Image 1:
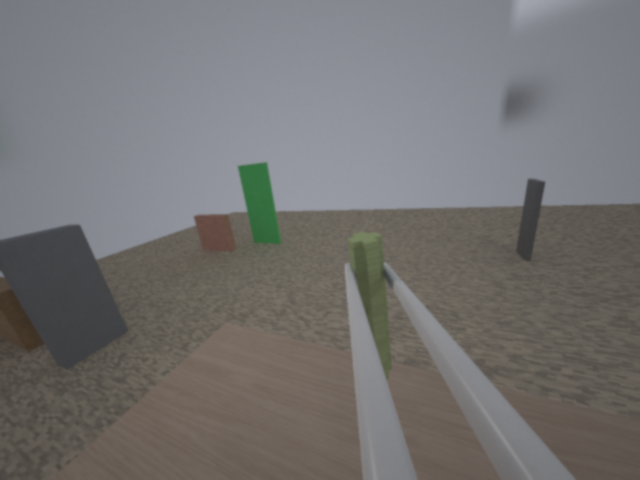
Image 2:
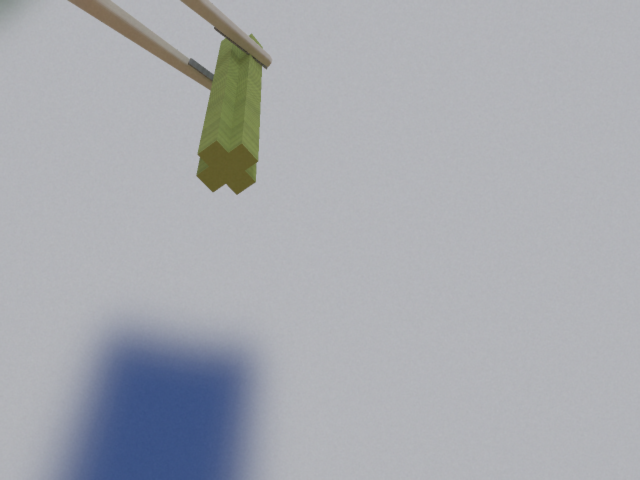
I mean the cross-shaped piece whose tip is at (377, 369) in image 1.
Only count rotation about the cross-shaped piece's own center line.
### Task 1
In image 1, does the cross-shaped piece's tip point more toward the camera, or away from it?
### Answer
away
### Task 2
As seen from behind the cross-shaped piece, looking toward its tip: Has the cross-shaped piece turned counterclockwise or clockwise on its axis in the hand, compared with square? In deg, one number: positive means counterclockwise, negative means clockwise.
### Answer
+15
